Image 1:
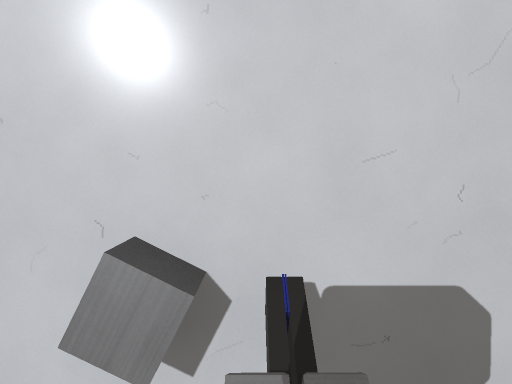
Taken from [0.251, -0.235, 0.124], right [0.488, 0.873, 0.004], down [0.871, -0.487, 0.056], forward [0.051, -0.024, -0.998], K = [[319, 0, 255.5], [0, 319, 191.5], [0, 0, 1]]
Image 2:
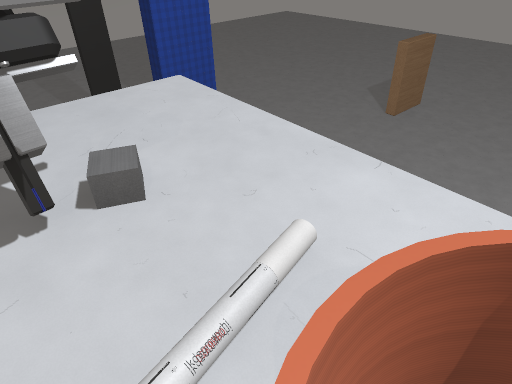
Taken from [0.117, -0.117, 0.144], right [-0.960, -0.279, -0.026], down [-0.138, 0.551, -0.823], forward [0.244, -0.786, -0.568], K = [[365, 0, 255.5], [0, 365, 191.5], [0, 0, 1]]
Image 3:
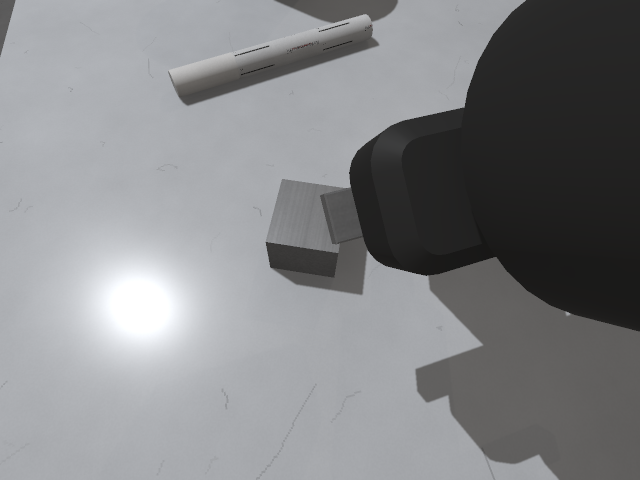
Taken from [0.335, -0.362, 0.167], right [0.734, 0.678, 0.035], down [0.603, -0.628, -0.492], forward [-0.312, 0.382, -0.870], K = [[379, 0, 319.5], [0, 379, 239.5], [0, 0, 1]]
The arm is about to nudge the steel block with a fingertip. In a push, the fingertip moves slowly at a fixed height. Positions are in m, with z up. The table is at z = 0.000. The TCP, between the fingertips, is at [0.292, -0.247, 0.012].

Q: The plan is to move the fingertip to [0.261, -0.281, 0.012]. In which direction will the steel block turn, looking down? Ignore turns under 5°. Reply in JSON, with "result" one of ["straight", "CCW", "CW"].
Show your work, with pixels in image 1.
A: The push goes from [282, 290] to [155, 262].
In image 1, it goes mostly left.
The center of mass is at [140, 305].
The push's line passes above the center of mass.
Pushing left, above the center of mass, turns it counterclockwise.
Answer: {"result": "CCW"}

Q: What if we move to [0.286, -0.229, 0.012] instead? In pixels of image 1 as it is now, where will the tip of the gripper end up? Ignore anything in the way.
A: [318, 252]

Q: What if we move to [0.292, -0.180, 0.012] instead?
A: [448, 200]
